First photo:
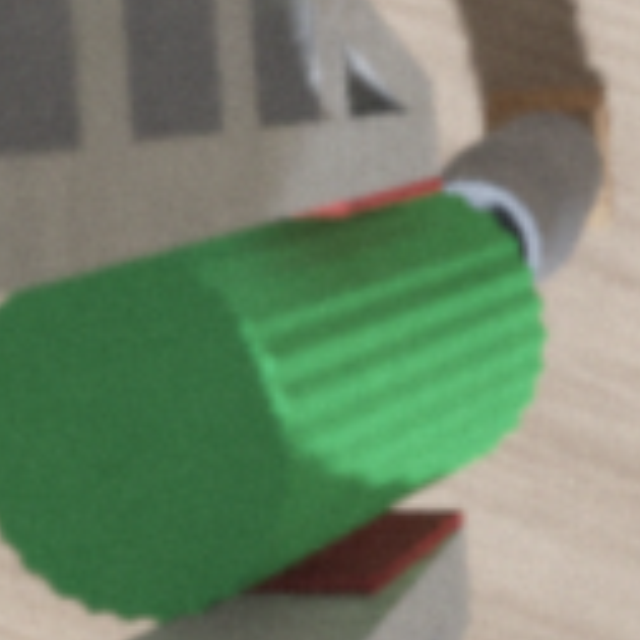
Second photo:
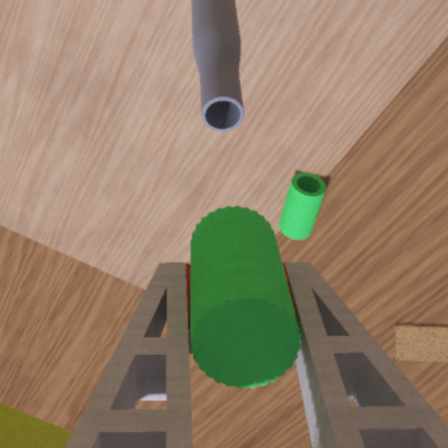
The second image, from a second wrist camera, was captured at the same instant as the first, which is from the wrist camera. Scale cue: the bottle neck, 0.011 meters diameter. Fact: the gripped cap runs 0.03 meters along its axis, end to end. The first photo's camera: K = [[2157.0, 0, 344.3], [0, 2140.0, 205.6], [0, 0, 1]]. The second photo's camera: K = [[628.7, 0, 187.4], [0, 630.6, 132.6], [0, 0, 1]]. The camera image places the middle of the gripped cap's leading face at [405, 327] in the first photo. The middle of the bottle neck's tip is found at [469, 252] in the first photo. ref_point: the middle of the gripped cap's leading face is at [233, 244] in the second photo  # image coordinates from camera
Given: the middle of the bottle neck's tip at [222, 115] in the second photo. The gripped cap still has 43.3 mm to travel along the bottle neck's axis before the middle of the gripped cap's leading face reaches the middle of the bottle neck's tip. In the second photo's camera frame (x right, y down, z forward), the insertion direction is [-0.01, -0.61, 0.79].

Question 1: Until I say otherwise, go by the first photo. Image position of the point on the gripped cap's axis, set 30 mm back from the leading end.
[125, 433]
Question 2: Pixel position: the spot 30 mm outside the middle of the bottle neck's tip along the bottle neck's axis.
[425, 298]
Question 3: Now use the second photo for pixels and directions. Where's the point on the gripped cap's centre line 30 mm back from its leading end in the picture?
[245, 342]
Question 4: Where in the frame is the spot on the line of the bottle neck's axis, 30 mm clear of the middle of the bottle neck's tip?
[229, 196]
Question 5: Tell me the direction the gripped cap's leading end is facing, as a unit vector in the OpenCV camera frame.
[0.00, -0.34, 0.94]
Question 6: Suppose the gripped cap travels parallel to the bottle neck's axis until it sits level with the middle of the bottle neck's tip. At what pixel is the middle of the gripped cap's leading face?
[222, 116]
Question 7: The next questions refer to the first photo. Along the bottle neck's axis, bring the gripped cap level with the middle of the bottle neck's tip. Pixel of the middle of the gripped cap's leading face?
[474, 252]
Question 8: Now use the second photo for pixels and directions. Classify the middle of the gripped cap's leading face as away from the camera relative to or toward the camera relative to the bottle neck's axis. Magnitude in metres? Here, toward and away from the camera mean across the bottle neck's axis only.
Away, 0.0004 m
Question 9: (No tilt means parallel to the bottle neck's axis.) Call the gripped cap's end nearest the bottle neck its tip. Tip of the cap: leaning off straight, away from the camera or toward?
Away
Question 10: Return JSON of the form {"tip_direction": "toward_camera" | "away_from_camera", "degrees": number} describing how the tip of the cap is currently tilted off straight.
{"tip_direction": "away_from_camera", "degrees": 18}
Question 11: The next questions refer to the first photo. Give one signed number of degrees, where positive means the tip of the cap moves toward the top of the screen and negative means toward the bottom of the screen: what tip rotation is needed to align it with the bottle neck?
-2
